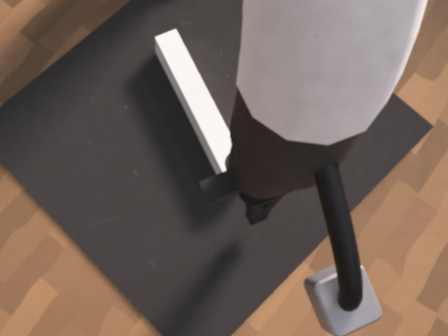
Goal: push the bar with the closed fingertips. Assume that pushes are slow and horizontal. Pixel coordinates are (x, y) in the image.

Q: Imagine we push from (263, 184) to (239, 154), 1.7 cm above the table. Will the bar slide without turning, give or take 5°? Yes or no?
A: Yes
